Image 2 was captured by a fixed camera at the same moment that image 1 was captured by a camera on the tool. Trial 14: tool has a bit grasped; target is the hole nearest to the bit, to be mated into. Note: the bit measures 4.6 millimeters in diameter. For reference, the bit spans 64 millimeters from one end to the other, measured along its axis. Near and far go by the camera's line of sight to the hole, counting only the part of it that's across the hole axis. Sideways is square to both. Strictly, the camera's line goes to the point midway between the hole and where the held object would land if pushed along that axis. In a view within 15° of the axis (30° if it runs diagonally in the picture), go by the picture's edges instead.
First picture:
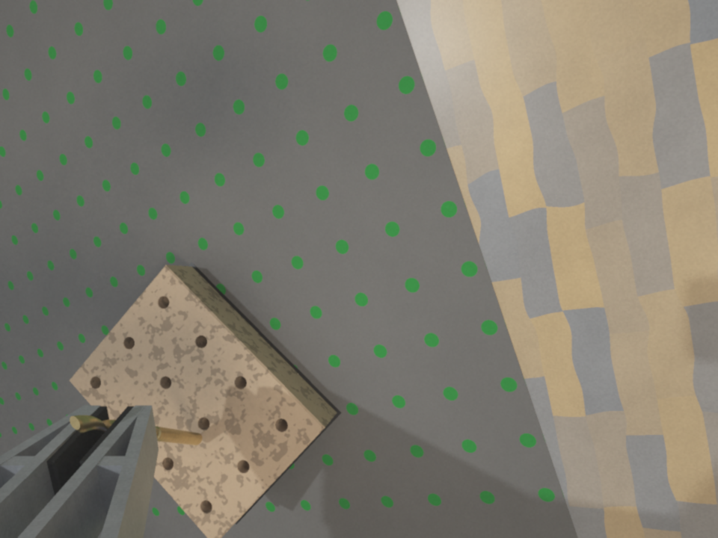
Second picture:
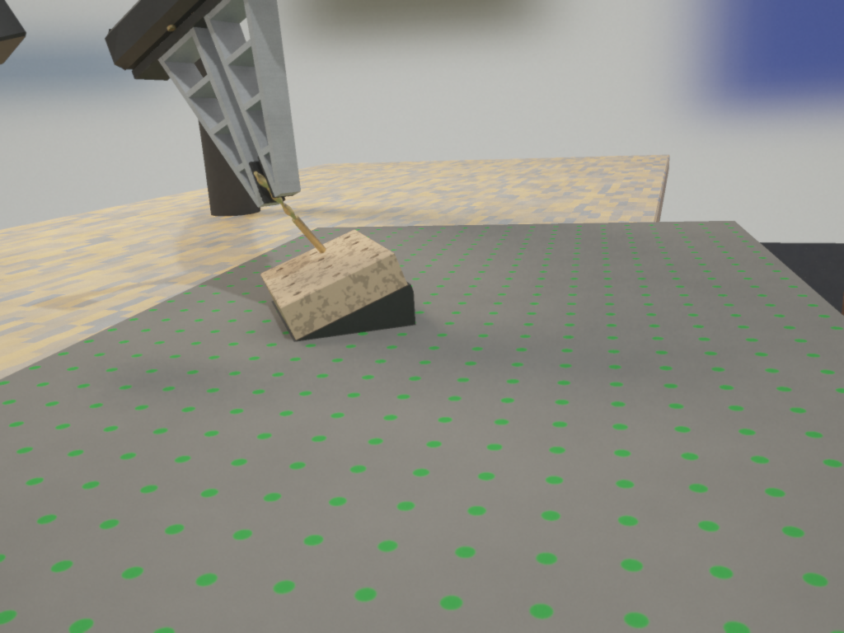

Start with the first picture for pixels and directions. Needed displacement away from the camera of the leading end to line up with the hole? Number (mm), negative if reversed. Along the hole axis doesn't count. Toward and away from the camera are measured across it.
-3.2
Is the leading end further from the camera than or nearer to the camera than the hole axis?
Further
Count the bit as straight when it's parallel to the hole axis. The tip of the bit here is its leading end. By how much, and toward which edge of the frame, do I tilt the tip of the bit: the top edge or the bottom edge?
19° toward the top edge
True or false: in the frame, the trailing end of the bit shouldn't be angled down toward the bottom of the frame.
False
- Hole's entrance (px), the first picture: (203,423)
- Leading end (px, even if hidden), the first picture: (197,439)
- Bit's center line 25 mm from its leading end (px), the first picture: (160,434)
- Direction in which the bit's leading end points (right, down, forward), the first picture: [0.18, 0.40, 0.90]
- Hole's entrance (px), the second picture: (320,259)
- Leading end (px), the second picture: (323,251)
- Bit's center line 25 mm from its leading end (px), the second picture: (298,222)
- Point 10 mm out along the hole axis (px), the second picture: (313,244)
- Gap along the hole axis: 3.3 mm
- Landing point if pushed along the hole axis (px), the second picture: (325,256)
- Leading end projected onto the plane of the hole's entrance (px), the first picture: (201,436)
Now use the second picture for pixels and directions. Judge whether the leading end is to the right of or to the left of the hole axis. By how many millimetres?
3.8 mm right
